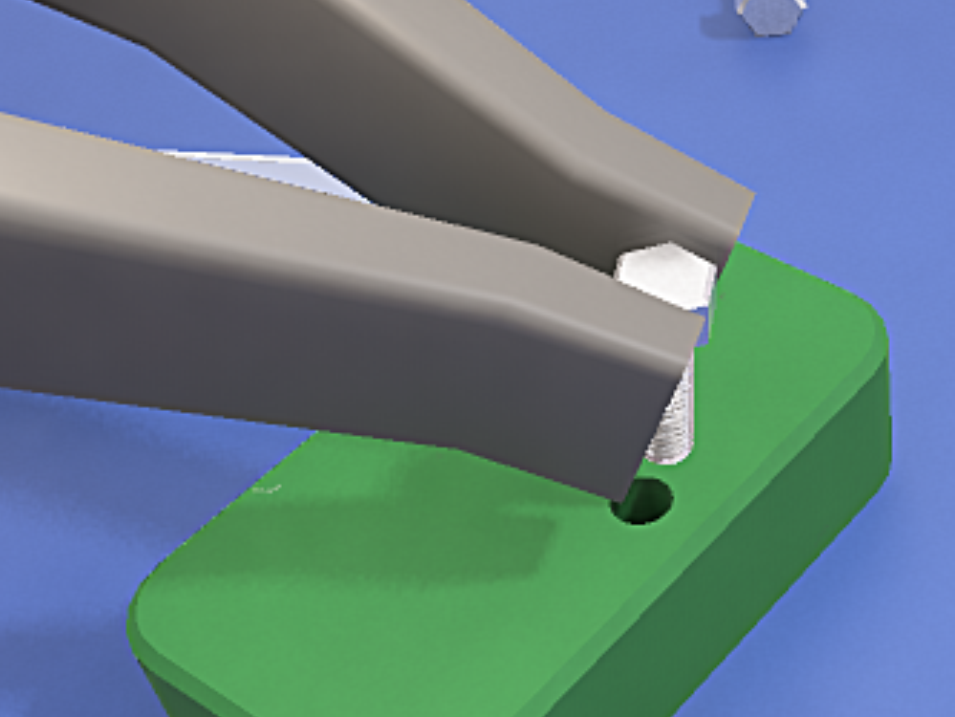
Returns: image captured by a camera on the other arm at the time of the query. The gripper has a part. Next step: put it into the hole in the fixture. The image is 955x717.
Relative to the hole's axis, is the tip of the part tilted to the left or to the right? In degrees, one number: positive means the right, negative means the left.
-6.1
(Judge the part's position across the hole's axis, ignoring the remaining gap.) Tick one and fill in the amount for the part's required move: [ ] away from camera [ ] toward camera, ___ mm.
Toward camera, 1.2 mm
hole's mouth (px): (641, 500)
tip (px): (664, 445)
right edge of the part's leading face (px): (692, 442)
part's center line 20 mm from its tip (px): (663, 303)
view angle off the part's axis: 42.8°
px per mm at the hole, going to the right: 9.4
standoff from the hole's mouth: 6.5 mm
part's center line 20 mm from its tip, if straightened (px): (640, 301)
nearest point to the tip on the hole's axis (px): (633, 458)
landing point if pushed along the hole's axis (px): (671, 487)
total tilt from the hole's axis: 6.4°
